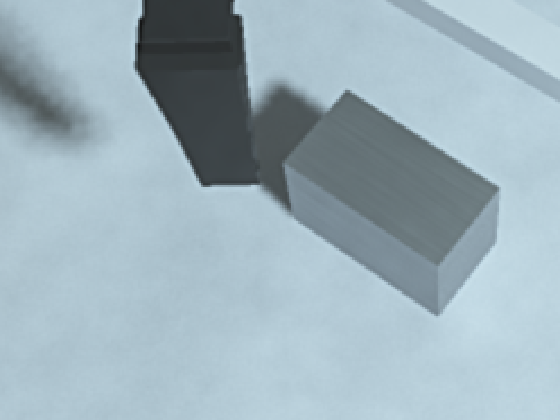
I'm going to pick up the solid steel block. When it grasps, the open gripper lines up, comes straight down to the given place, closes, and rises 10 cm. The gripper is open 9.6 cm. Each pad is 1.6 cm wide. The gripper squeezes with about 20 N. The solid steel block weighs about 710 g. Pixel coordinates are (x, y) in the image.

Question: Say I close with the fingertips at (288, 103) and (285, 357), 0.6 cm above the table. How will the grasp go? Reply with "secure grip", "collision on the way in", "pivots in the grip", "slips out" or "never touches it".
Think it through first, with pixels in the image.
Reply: Way in: clear.
The fingers overlap it by 3.7 cm from their tips.
They meet a corner or a slope.
That's too steep for friction to hold.
Answer: slips out
